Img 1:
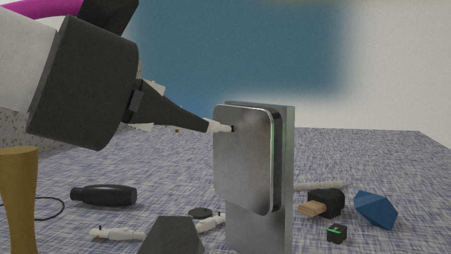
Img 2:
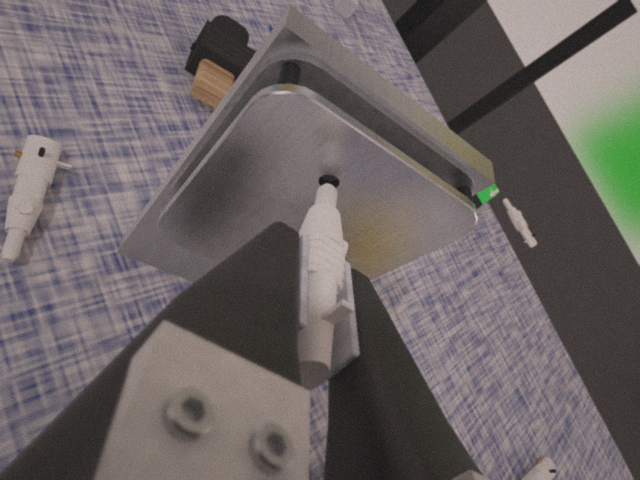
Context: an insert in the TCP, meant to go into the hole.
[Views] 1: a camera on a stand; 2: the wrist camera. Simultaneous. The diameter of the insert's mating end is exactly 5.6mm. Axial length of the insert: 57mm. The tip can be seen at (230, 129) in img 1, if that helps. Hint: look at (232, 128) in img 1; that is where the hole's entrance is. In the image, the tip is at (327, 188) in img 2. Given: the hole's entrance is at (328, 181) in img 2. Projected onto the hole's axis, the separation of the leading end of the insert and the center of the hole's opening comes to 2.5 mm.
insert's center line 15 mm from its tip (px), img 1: (215, 126)
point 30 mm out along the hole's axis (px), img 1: (203, 132)

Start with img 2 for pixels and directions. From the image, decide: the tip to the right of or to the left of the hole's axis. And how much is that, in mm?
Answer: left, 0.1 mm

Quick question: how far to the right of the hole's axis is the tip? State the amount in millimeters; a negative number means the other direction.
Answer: -0.1
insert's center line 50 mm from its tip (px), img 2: (305, 342)
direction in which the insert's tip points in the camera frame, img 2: [0.09, -0.65, 0.75]
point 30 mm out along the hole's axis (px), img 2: (316, 277)
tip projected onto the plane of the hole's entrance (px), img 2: (328, 182)
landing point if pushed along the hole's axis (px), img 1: (232, 128)

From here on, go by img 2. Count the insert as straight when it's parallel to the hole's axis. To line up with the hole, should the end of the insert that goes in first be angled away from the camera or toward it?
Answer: toward
